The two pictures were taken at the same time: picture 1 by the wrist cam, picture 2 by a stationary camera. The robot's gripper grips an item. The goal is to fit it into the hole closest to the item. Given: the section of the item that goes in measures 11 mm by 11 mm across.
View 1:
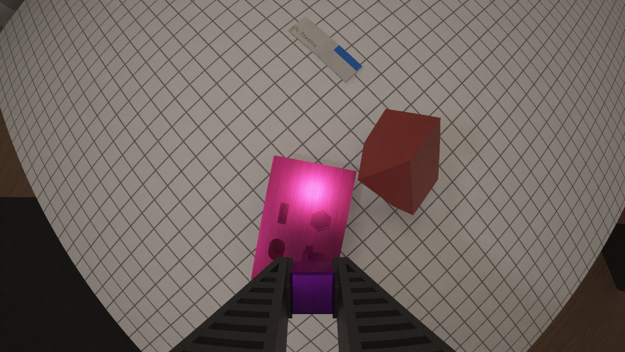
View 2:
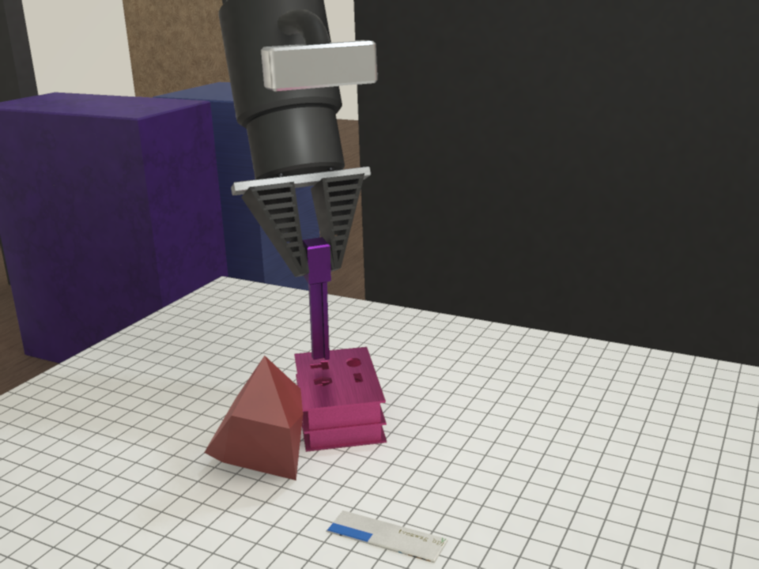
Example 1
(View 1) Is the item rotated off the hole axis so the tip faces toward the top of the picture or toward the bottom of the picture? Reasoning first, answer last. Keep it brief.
Tip at (312, 258)
50 mm back along its center line: (312, 273)
If it were straight, that would be at (312, 281)
The difference has a component of 8.1 px toward the top of the picture
At about 2.05 px/mm, that's 8.1 / 2.05 = 4.0 mm
Its rear end leans asin(4.0 / 50) = 5° that way, so its tip points toward the bottom of the picture
=> down
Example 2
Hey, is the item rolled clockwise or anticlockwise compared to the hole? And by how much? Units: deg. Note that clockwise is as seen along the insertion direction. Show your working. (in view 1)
Across its tip, its midline runs from (304, 258) to (320, 258)
Matched to the hole, that would run from (304, 257) to (320, 260)
So it's rolled about 11° anticlockwise
=> 11 deg anticlockwise
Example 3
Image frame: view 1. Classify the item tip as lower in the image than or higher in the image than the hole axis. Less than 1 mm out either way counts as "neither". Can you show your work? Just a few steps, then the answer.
Tip at (312, 258), hole at (313, 256)
Gap along the axis ≈ 6.3 mm
Pushed straight in, it lands at (312, 256)
Its miss has a component of 0.2 px toward the top of the picture
Scale that way ≈ 1.51 px/mm
Offset = 0.2 / 1.51 = 0.1 mm
=> neither
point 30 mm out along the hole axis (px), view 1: (313, 268)
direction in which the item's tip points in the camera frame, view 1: [0.00, 0.13, 0.99]
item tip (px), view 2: (320, 357)
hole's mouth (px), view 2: (319, 365)
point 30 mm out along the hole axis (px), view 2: (317, 326)
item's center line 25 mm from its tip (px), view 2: (318, 326)
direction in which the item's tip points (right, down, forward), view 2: [0.00, 0.90, 0.43]
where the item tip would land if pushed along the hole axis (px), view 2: (320, 365)
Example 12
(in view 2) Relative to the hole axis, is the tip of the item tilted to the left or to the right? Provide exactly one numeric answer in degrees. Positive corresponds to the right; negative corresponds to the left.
-1
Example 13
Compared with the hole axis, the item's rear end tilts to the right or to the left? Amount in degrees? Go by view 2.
1 deg right
